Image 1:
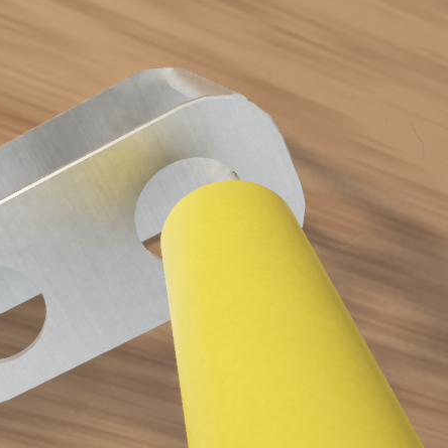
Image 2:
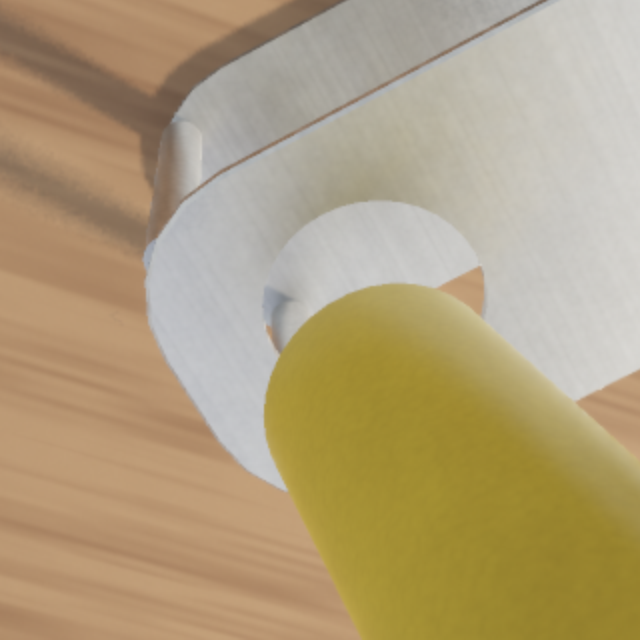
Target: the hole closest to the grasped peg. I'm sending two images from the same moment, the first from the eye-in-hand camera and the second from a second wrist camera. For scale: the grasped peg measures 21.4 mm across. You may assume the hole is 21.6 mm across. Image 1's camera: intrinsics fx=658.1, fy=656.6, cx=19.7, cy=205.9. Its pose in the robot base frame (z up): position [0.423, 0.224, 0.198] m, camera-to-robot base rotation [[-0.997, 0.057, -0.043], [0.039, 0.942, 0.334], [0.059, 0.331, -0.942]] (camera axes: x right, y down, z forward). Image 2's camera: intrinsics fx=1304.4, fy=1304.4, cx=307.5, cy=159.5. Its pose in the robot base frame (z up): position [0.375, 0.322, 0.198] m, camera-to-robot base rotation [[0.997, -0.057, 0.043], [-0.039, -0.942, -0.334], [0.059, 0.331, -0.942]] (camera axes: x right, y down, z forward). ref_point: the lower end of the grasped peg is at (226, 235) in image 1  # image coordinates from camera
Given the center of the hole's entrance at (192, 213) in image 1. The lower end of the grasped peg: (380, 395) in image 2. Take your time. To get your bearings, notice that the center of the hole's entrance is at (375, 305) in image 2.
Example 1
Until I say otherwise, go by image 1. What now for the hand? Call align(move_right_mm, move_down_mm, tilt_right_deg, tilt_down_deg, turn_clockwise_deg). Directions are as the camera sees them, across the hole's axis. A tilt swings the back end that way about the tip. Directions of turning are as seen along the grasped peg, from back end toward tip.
align(-1.1, 1.5, 11, -6, 0)
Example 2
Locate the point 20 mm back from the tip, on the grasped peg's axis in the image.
(249, 303)
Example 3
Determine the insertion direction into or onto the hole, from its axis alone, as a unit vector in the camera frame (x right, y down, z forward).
[-0.06, -0.33, 0.94]
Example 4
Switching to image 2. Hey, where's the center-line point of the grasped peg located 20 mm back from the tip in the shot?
(463, 503)
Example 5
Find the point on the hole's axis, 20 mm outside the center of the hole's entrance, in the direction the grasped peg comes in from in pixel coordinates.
(401, 413)
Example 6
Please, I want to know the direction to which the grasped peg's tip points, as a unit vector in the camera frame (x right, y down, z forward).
[-0.24, -0.22, 0.95]
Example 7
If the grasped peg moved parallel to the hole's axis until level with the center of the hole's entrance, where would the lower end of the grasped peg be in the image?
(363, 320)
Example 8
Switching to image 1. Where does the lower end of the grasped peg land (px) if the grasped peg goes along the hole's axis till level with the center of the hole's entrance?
(198, 206)
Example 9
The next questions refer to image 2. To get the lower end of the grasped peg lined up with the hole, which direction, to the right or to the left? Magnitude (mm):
1.4 mm right
